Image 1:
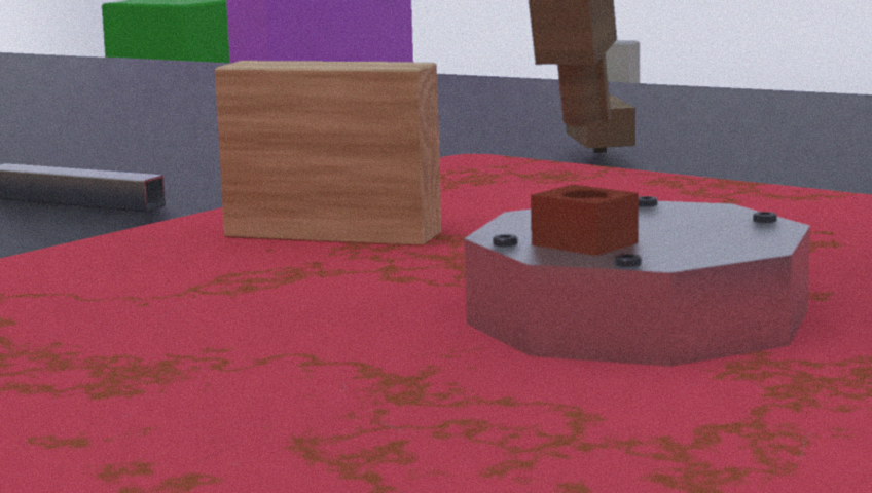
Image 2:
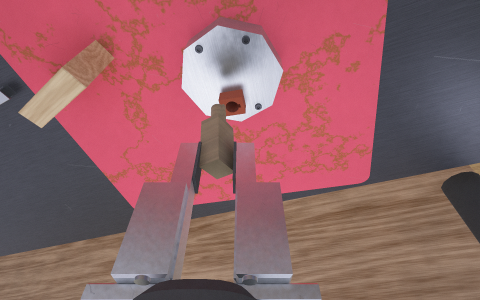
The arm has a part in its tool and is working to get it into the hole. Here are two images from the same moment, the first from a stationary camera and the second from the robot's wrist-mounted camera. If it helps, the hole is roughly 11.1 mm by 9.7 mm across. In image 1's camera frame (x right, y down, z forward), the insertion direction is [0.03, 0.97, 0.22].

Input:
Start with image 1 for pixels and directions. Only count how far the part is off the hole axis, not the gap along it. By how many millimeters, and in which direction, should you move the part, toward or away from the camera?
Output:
12 mm toward the camera
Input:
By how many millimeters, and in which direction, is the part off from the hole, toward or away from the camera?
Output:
12 mm away from the camera
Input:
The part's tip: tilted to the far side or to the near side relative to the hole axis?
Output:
Far side
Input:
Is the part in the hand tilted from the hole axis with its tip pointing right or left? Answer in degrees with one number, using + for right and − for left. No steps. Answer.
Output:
5
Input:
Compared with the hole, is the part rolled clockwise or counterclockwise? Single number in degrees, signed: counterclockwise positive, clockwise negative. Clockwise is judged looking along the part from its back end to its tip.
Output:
20
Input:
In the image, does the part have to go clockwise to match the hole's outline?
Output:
Yes.
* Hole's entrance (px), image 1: [584, 193]
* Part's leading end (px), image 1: [583, 119]
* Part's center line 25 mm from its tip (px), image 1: [572, 10]
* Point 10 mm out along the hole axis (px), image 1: [583, 147]
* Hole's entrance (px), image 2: [232, 107]
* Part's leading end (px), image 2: [217, 108]
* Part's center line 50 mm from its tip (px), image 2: [217, 169]
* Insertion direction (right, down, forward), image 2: [0.03, -0.67, 0.74]
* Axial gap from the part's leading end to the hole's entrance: 14 mm
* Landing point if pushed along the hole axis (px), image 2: [219, 97]
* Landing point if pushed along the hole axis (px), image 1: [584, 183]
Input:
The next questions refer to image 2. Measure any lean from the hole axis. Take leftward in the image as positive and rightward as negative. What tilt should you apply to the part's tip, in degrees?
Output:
-7°
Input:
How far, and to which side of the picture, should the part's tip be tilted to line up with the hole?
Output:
7° to the right
